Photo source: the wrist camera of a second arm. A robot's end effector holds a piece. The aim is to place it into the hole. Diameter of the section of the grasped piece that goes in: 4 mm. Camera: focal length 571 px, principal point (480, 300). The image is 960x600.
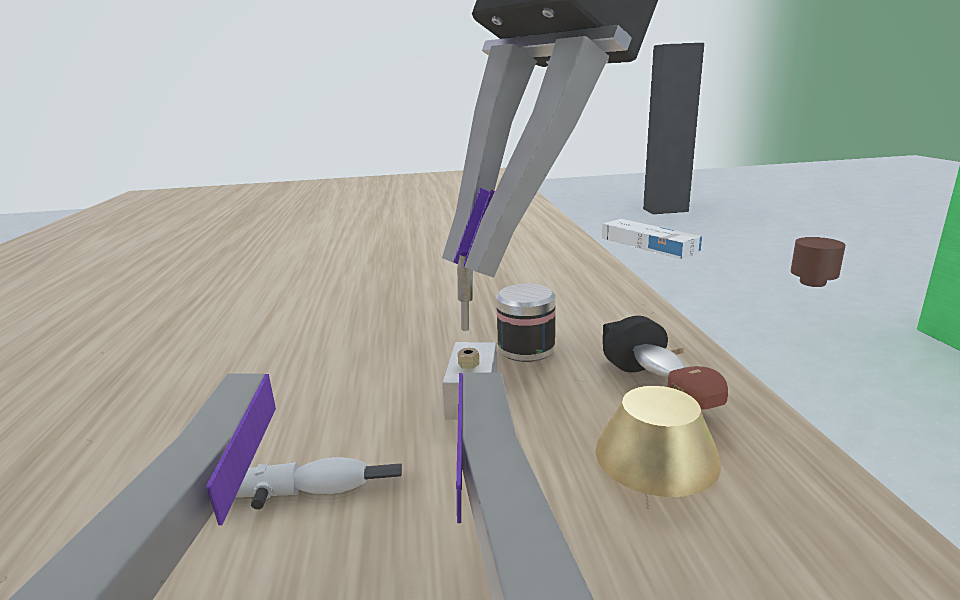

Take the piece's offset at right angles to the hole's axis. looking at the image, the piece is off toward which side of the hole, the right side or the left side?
the left side
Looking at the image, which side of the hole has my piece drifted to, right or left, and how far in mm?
Left, 1.0 mm
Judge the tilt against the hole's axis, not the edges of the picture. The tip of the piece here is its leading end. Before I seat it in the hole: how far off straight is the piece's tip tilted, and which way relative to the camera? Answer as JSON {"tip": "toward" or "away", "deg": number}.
{"tip": "away", "deg": 8}
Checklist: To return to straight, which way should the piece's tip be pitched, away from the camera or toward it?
The tip should be pitched 8° toward the camera.
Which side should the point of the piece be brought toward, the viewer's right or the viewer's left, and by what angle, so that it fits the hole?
The viewer's right, 3°
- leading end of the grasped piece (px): (465, 329)
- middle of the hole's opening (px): (468, 352)
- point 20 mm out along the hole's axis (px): (466, 315)
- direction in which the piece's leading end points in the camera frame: [-0.01, 0.87, 0.49]
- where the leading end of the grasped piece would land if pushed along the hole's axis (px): (466, 350)
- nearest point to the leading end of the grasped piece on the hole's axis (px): (467, 331)
